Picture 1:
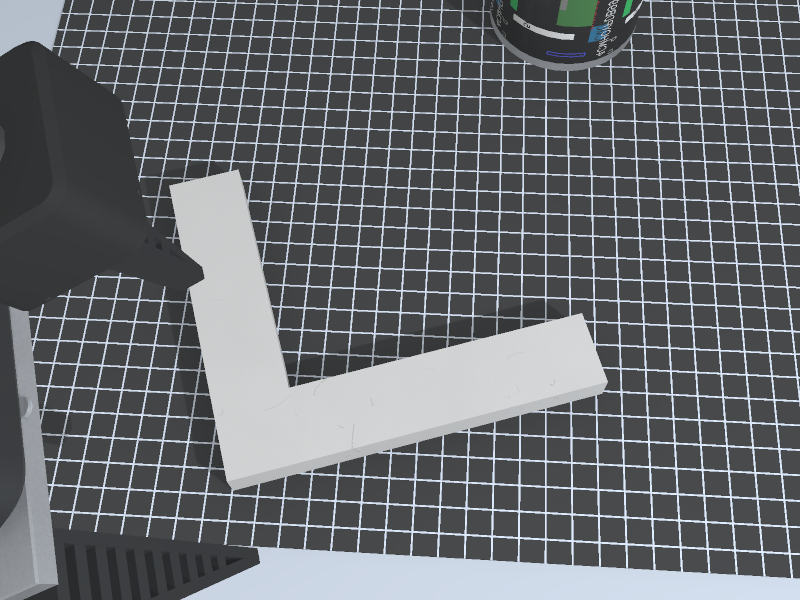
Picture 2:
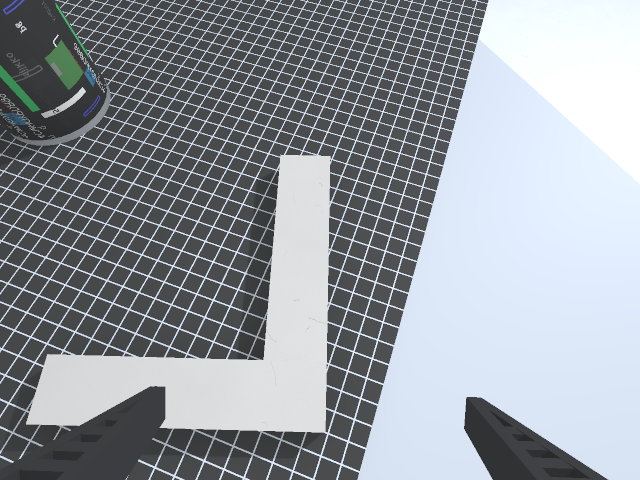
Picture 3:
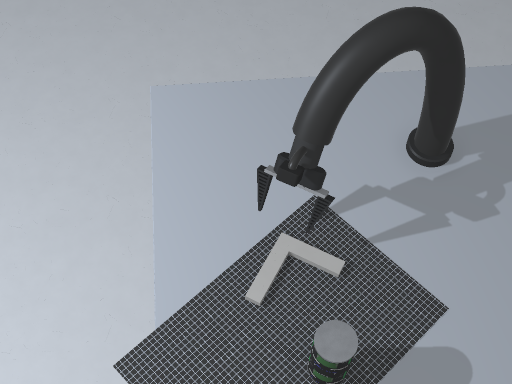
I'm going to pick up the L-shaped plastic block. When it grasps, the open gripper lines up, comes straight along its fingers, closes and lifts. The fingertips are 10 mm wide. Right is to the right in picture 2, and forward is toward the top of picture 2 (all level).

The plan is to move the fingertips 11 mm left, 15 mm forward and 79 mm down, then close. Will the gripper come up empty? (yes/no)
yes

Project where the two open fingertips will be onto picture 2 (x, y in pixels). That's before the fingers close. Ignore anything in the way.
(205, 375) and (382, 381)

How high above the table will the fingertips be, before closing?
-9 mm
